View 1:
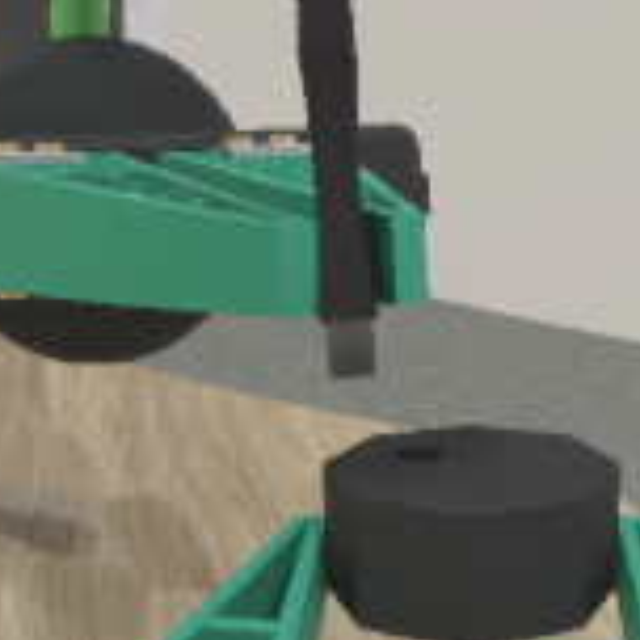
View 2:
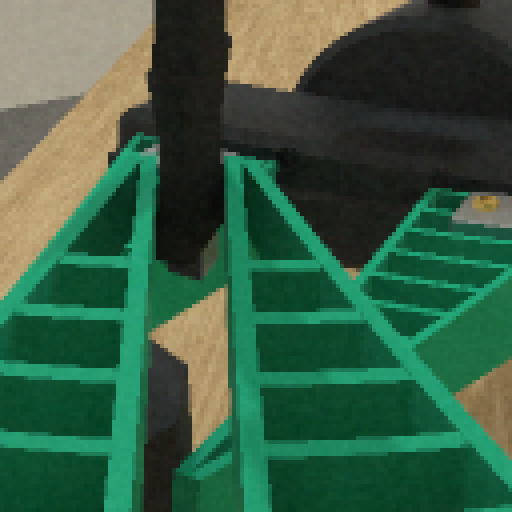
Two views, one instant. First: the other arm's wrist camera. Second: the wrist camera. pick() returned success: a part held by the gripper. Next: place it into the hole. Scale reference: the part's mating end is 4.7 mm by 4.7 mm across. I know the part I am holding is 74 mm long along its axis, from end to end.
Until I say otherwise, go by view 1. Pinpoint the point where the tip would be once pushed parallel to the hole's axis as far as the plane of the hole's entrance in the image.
(357,505)
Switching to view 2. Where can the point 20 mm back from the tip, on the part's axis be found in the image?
(190,144)
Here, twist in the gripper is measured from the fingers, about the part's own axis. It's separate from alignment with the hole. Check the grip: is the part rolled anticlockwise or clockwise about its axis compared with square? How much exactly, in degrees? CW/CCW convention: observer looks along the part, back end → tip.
Can't tell exactly from this view: probably between 46.0° clockwise and 6.0° clockwise. I'd look again from closer, or from another side.
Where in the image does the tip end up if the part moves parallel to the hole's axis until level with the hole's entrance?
(196,349)
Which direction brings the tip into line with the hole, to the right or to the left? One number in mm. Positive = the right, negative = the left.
-14.8
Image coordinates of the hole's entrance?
(83,413)
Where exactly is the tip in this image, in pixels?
(192,266)
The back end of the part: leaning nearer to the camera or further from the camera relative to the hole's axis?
Nearer
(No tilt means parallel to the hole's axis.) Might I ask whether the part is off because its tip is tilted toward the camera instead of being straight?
No
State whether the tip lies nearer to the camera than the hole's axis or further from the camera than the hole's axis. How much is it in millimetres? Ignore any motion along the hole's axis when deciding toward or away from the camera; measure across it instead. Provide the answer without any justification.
Further, 12.7 mm
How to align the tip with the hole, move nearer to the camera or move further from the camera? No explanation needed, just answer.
Nearer
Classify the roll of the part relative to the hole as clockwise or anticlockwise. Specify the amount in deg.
Hard to tell from this view: somewhere between 22.0° clockwise and 19.0° anticlockwise. A closer look or another angle would help.
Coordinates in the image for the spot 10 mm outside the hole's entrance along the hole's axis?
(76,353)
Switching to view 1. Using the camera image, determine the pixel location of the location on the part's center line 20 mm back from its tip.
(337,180)
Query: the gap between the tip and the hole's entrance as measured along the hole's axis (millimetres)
14.1 mm
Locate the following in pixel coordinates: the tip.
(355,375)
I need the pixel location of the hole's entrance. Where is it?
(419,454)
